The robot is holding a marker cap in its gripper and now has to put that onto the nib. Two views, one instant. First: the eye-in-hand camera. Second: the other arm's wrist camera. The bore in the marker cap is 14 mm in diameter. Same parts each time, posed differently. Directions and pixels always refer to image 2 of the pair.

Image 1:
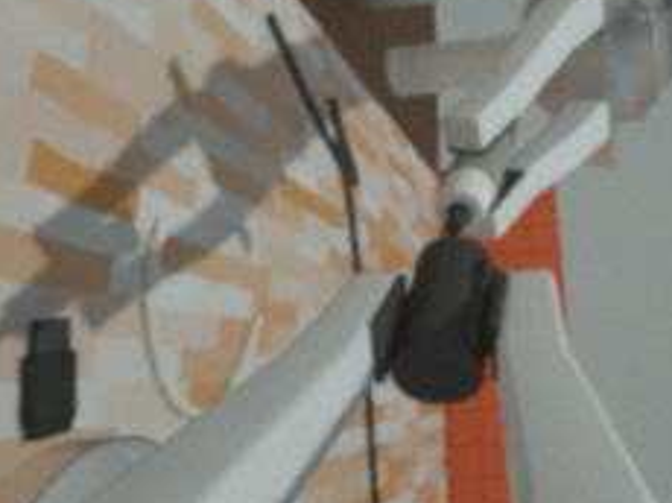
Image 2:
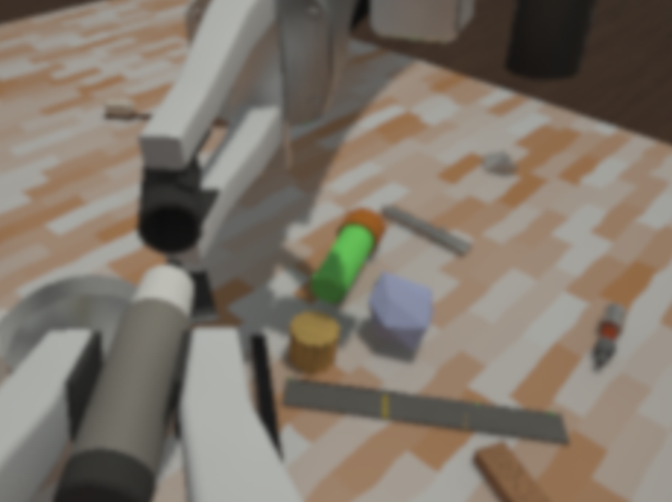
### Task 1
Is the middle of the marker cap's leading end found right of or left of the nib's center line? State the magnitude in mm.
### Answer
left, 3.5 mm
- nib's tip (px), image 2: (173, 265)

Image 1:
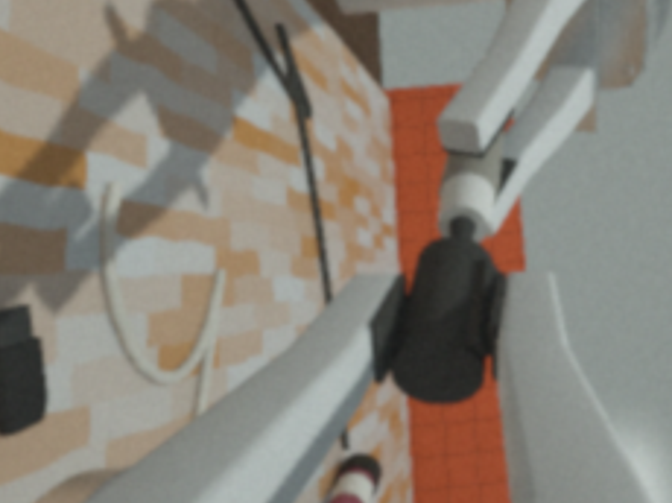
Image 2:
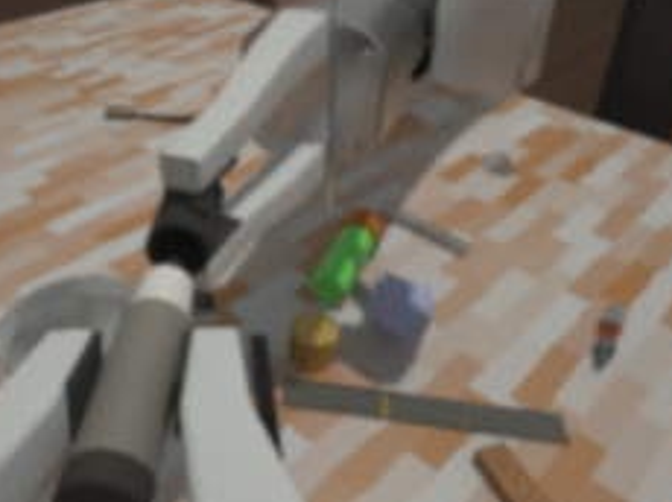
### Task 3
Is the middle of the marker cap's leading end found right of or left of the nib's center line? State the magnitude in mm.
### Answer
0.0 mm
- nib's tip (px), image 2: (173, 265)

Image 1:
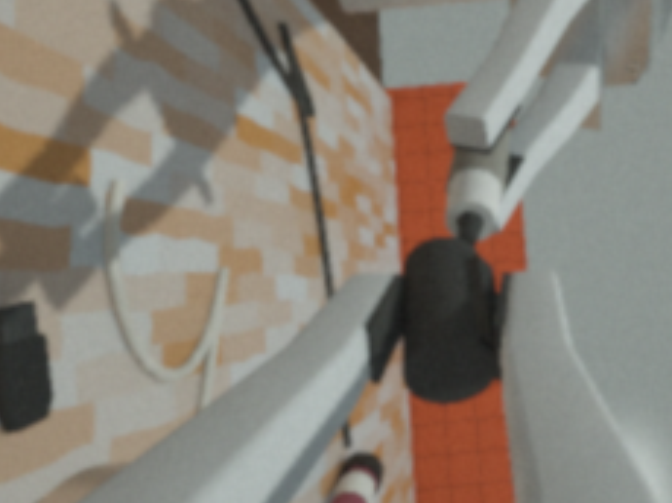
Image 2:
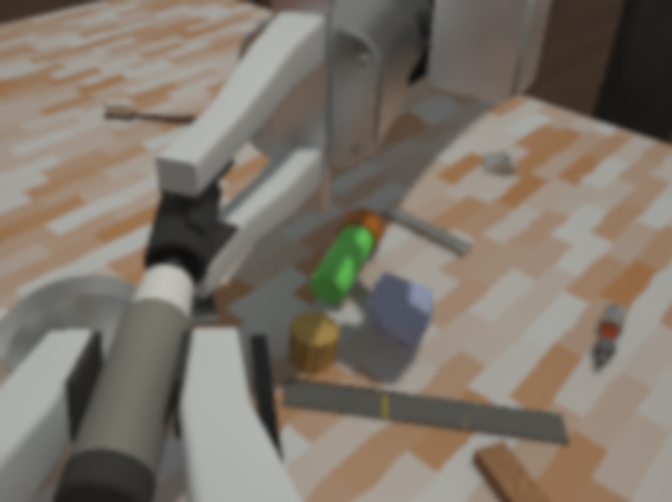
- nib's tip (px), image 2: (173, 265)

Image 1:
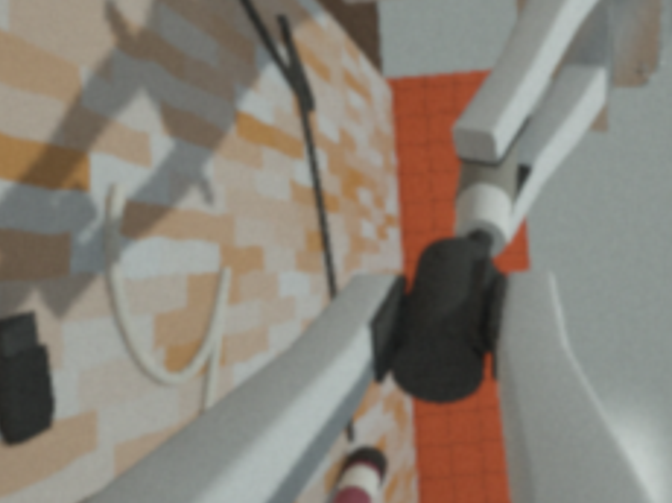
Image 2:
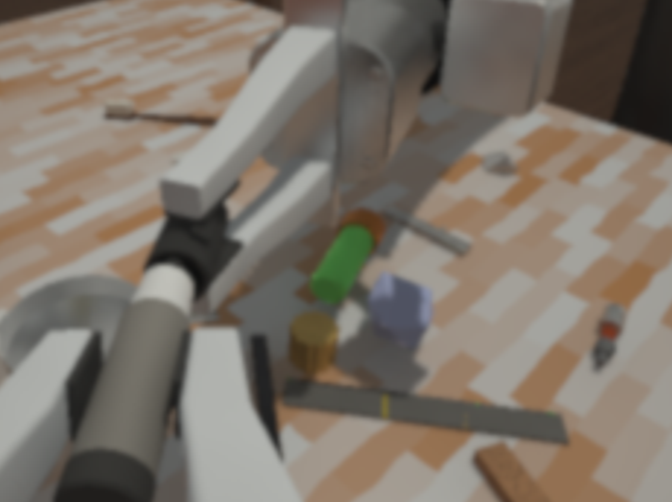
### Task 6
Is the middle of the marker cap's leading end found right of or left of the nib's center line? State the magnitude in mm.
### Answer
right, 1.4 mm
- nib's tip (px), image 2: (173, 265)
